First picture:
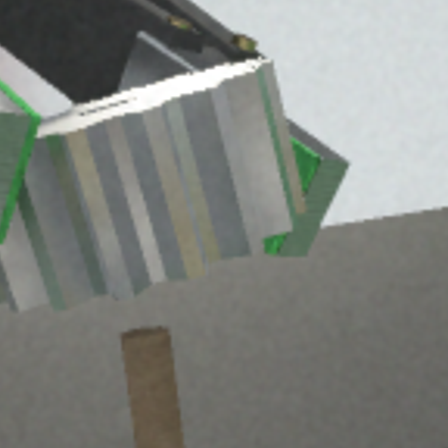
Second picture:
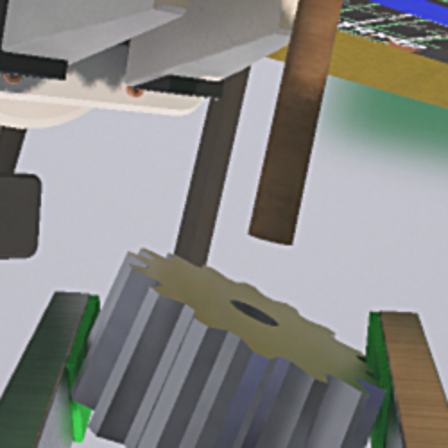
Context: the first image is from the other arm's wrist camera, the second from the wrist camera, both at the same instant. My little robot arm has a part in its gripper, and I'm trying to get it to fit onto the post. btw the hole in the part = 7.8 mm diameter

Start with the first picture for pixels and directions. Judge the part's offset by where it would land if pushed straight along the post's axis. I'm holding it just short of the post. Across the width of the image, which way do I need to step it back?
To the left.
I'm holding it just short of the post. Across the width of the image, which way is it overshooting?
To the right.
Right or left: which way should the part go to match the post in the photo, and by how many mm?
Left, 1.9 mm
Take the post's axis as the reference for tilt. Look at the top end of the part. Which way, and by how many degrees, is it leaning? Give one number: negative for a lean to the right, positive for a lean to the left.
+9°
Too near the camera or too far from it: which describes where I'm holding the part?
Too near the camera.
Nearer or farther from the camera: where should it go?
farther
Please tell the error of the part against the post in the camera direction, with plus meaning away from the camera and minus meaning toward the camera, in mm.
-2.3 mm
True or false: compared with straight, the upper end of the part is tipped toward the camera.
True
